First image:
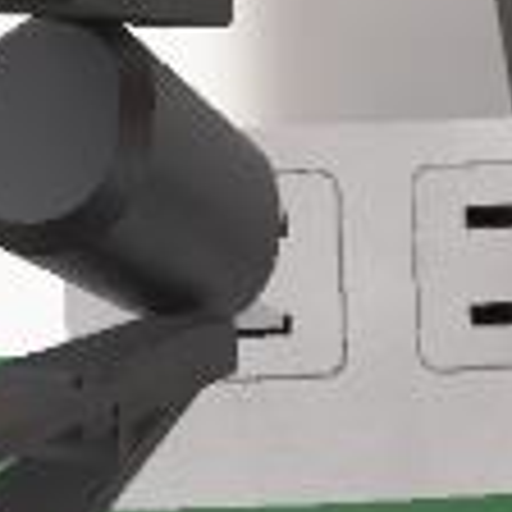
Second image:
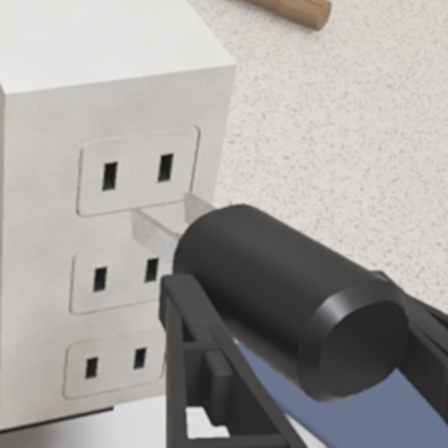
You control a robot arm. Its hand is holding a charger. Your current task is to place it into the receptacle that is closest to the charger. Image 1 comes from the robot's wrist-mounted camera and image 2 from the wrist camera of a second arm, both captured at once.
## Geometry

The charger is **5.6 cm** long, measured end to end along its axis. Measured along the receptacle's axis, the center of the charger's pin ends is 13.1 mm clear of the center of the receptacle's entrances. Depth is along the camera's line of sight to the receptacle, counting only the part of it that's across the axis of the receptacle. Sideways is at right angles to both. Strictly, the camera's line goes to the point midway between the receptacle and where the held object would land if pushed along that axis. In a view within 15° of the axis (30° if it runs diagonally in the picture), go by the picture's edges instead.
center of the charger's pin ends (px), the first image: [259, 270]
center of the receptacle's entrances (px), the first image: [258, 275]
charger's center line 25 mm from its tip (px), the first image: [179, 217]
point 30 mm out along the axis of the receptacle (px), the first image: [254, 263]
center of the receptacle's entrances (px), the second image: [137, 172]
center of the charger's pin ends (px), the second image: [160, 214]
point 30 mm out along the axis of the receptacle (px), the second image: [193, 272]
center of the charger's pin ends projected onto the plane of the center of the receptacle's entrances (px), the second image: [137, 173]
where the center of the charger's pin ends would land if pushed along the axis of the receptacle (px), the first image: [260, 275]
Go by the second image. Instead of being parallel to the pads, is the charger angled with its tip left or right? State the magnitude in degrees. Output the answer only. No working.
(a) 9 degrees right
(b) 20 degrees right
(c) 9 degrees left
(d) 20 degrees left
d
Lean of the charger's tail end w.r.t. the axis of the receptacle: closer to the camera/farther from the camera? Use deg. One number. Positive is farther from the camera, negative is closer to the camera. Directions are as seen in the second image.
-12
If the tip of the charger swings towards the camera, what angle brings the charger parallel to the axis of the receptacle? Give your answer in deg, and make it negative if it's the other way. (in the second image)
12
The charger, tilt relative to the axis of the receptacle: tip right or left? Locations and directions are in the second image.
left
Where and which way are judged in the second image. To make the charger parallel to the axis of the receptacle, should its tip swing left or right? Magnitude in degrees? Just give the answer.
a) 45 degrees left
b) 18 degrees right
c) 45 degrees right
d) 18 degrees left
b
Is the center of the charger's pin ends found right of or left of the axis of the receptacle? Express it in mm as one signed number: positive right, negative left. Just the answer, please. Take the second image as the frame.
-0.1
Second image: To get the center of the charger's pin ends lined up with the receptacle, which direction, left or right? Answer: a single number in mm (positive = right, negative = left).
0.1
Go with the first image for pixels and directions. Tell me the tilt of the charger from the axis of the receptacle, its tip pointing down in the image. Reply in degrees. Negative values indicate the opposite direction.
10
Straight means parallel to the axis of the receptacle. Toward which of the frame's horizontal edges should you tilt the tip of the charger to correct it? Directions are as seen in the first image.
Toward the top edge
